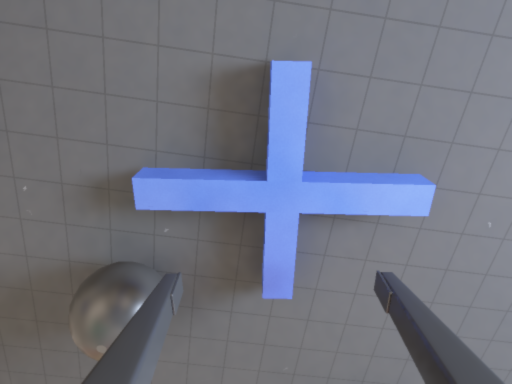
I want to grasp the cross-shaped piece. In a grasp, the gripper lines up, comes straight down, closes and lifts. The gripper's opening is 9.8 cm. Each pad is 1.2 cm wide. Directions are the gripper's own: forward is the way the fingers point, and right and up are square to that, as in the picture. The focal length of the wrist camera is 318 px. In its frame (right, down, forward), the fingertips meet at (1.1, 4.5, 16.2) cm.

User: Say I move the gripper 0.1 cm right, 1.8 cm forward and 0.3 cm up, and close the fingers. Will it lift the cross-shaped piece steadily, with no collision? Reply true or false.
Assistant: false
